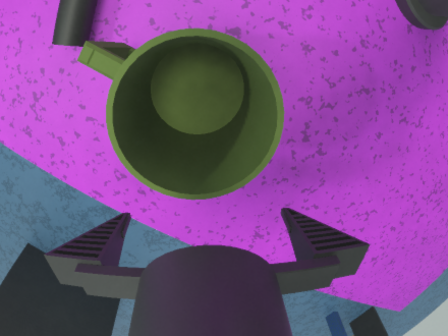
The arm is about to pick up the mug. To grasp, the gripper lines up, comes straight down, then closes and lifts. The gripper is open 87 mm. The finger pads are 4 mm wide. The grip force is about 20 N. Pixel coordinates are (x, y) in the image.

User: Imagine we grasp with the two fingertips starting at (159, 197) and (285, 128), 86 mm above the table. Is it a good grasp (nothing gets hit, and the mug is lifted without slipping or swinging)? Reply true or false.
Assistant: false
